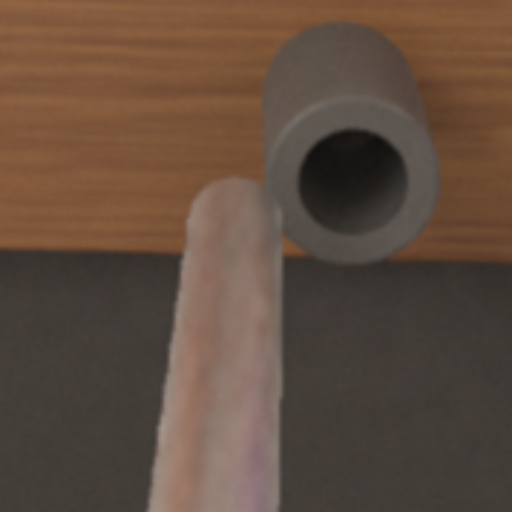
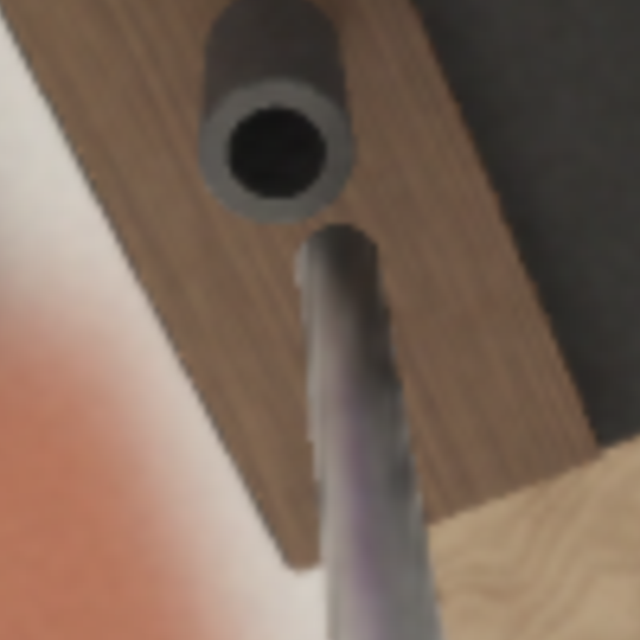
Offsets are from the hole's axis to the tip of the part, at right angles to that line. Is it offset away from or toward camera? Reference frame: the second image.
Away
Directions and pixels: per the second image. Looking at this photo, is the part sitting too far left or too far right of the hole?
It's sitting too far right.
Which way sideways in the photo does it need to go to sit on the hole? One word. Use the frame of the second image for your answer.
left
